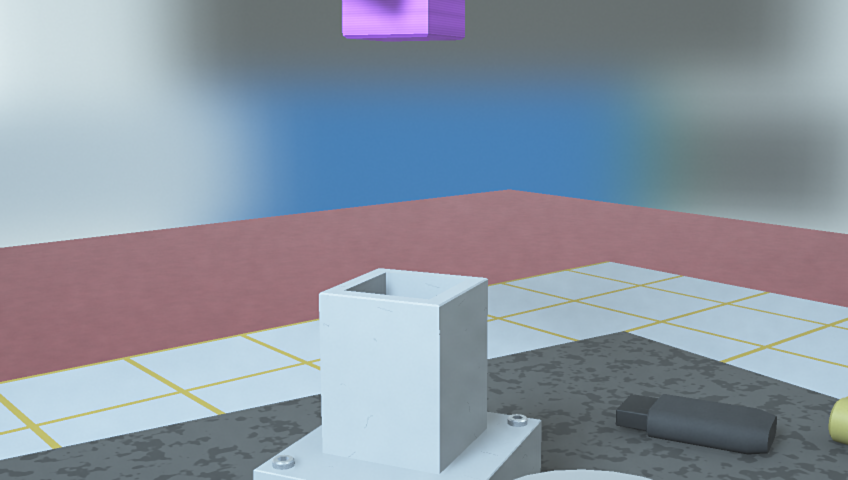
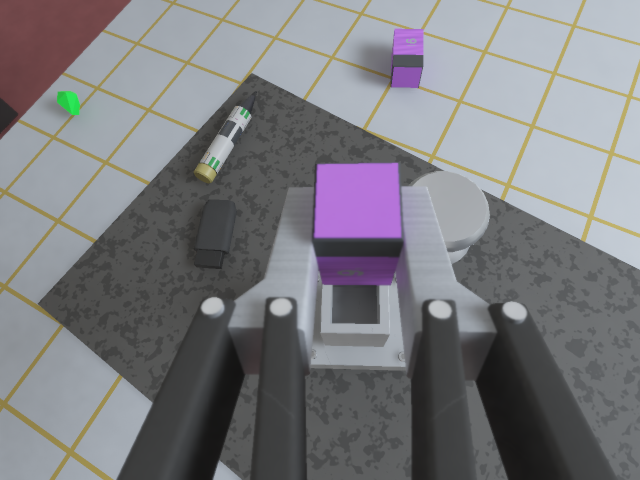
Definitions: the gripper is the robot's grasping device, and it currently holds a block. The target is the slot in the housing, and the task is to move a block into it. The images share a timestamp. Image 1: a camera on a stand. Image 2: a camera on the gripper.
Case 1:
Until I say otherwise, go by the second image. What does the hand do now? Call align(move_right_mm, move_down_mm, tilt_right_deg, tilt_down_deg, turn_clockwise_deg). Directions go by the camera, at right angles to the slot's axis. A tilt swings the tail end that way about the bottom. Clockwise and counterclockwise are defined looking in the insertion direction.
align(0.1, 0.2, 0, 0, 0)

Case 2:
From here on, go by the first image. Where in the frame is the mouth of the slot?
(406, 285)

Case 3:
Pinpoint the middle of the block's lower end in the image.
(405, 39)

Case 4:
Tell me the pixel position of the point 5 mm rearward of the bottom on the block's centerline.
(405, 19)

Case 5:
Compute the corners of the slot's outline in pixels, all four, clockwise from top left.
(343, 290), (385, 272), (465, 279), (429, 299)

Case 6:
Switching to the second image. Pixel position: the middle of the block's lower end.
(356, 253)

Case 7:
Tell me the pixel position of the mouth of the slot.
(354, 299)

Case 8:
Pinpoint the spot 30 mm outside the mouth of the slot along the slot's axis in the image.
(355, 281)

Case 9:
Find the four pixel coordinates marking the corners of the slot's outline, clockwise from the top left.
(331, 275), (379, 276), (380, 324), (329, 323)

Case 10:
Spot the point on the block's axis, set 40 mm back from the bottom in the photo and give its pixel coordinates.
(357, 200)

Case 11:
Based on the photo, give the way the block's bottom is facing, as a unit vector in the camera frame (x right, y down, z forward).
[0.08, 0.38, 0.92]

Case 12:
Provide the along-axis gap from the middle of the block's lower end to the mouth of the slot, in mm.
63.9 mm

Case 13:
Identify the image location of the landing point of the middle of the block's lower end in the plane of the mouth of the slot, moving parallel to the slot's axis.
(354, 298)

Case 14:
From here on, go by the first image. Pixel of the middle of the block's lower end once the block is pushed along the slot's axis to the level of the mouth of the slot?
(407, 284)
